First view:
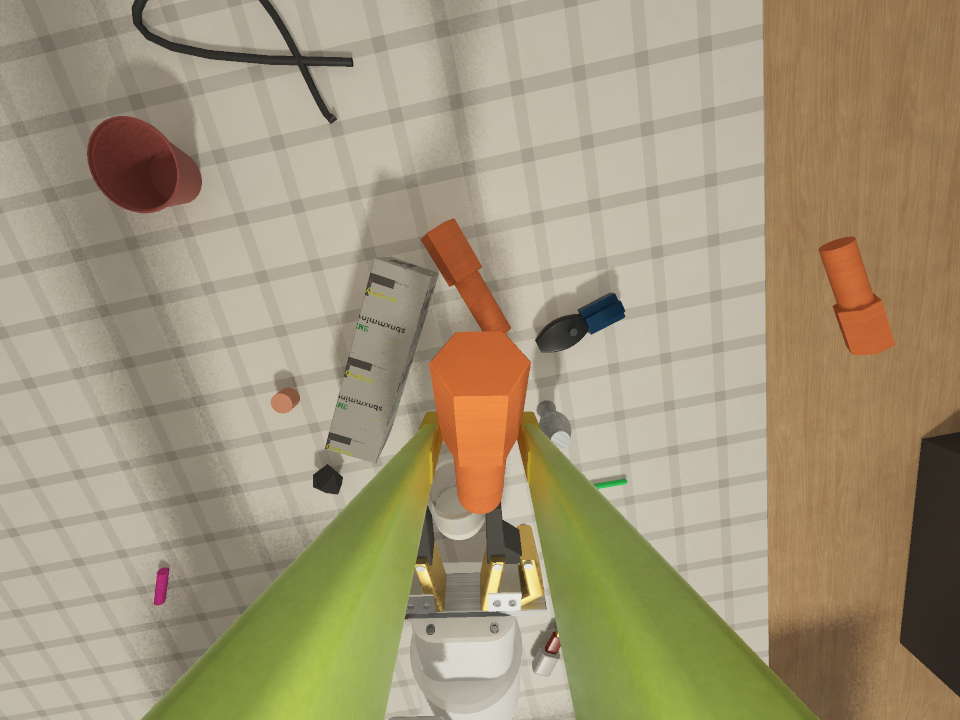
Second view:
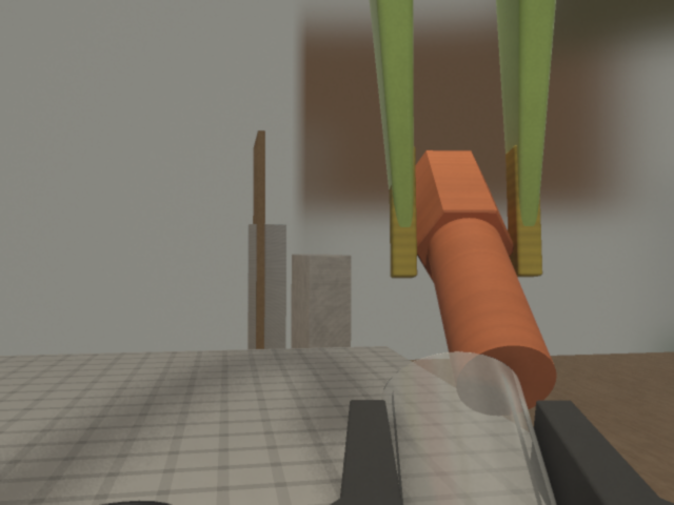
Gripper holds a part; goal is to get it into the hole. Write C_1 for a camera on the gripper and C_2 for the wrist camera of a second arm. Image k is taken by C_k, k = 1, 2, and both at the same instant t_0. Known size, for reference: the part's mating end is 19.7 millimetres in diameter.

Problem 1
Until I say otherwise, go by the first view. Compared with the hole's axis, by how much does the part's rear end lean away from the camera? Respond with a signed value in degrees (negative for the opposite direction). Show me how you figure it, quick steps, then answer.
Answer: If it were straight, the part would be seen about 17° from end-on
It's seen about 23° from end-on
Its rear end leans 23 - 17 = 6° farther from the camera, so its tip points closer to the camera
Answer: +6
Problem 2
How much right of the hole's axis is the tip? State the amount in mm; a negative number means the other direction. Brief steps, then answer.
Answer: Tip at (480, 491), hole at (455, 487)
Gap along the axis ≈ 1.6 mm
Pushed straight in, it lands at (480, 492)
Its miss has a component of 24.3 px right
Scale that way ≈ 2.28 px/mm
Offset = 24.3 / 2.28 = 10.7 mm
Answer: +10.7
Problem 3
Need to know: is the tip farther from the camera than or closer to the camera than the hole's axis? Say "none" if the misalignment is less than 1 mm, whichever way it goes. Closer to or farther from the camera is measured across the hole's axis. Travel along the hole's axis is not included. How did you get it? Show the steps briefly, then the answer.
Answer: The first view: tip at (480, 491), hole at (455, 487)
The second view: tip at (506, 382), hole at (449, 396)
Let g be the gap along the axis, d the offset away from the first view's camera, and s the offset to the right in the first view
s ≈ 10.7 mm
In the first view it looks -4.1 mm out along the axis: 0.31 g + 0.95 d - 0.09 s = -4.1
In the second view it looks 1.2 mm out along the axis: 0.81 g - 0.56 d - 0.2 s = 1.2
Solving: g = 1.5 mm, d = -3.8 mm
Answer: Closer
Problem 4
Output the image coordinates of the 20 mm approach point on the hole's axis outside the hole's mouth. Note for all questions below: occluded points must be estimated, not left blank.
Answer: (451, 471)
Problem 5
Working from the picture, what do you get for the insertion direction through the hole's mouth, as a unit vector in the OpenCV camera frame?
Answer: [0.01, 0.58, 0.81]
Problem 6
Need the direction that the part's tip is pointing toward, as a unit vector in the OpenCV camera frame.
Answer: [0.00, 0.66, 0.75]
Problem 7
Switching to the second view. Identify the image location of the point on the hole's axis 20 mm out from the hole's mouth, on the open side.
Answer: (436, 323)
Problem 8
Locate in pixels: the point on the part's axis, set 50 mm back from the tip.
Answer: (463, 245)
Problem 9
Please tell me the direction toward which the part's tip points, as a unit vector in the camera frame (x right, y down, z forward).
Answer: [-0.01, 0.55, -0.83]
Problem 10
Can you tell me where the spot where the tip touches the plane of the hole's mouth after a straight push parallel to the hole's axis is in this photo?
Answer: (507, 388)
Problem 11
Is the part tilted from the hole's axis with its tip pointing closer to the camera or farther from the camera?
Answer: Closer
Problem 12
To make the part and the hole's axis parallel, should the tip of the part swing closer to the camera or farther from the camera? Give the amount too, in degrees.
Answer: Farther, 6 deg
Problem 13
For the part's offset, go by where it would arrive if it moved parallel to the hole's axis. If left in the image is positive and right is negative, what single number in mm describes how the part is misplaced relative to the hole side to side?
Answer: -11.3 mm
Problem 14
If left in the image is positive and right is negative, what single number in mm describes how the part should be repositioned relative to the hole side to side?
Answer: +11.3 mm
